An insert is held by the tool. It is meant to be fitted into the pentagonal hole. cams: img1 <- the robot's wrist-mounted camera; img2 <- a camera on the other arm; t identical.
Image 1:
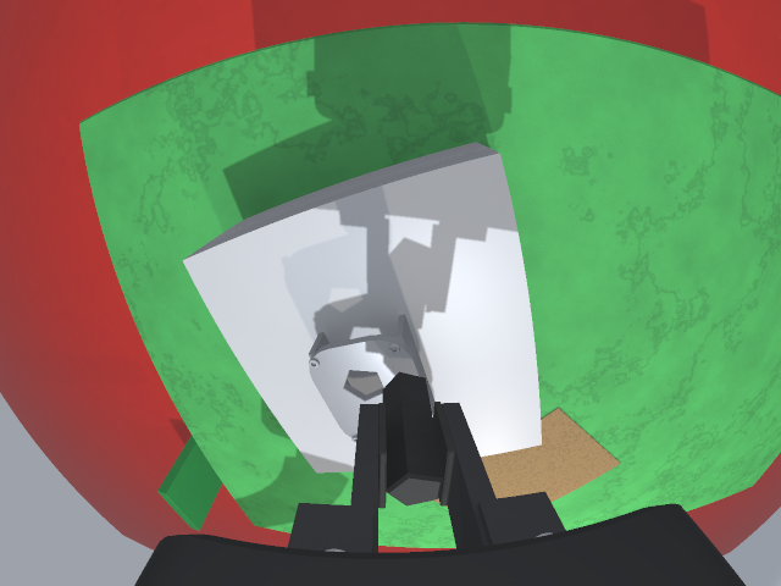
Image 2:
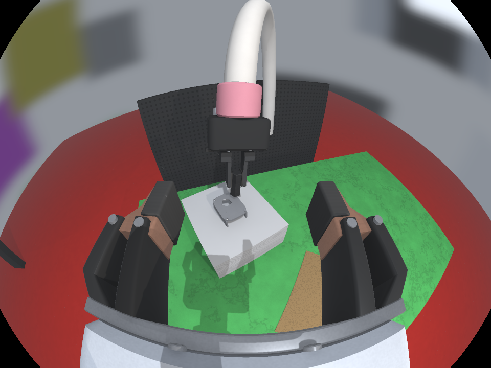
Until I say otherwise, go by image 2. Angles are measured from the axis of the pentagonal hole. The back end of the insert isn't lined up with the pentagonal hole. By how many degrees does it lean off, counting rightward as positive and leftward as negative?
+8°
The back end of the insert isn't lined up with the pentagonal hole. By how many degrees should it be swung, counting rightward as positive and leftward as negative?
-8°
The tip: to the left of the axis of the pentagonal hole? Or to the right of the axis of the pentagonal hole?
Right
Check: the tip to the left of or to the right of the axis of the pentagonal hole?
Right
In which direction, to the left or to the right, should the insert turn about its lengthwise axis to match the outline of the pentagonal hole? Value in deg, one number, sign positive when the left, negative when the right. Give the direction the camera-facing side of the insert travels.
-18
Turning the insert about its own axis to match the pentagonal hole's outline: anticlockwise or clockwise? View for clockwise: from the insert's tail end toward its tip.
Anticlockwise
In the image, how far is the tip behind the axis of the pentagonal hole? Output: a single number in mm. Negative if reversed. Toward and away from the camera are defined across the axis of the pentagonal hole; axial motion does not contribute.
10.1
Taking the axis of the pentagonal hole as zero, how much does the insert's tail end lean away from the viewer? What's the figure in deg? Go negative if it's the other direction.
4
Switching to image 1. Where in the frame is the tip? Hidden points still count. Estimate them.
[405, 387]
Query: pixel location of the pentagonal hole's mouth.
[363, 385]
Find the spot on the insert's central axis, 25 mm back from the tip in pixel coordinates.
[410, 432]
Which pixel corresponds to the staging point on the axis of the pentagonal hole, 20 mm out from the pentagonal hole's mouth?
[355, 418]
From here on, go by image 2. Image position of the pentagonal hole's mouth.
[226, 202]
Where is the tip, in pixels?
[235, 194]
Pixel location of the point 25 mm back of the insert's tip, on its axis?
[235, 184]
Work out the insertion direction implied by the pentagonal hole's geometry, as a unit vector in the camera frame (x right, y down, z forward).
[0.01, 0.73, 0.68]
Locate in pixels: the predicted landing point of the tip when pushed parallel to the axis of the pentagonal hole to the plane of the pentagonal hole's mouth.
[235, 197]
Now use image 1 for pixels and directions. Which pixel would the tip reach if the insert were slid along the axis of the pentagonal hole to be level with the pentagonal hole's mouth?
[407, 374]
